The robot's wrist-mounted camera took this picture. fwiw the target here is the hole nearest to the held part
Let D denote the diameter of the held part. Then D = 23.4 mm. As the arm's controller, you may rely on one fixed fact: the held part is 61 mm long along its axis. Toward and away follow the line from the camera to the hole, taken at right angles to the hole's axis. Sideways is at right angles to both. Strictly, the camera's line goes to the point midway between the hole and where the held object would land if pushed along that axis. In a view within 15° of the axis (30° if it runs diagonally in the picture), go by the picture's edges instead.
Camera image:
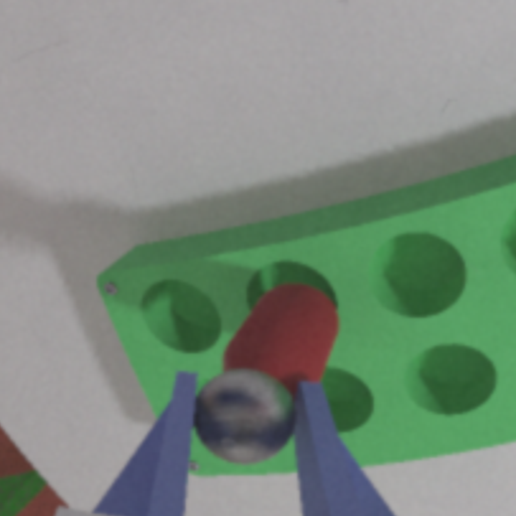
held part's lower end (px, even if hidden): (297, 320)
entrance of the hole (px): (291, 301)
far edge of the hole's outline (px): (273, 334)
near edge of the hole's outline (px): (309, 266)
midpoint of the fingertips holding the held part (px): (245, 391)
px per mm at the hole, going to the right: 3.6
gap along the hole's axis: 4.8 mm
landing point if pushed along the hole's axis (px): (301, 312)
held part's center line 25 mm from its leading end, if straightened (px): (270, 369)
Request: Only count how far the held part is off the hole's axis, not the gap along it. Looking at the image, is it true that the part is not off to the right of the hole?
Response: No
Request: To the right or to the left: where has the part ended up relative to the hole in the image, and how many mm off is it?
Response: To the right, 3.9 mm
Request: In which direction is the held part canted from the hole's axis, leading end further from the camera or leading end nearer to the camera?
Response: further
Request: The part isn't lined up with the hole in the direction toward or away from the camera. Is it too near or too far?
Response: Too far
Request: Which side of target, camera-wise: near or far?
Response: Far.
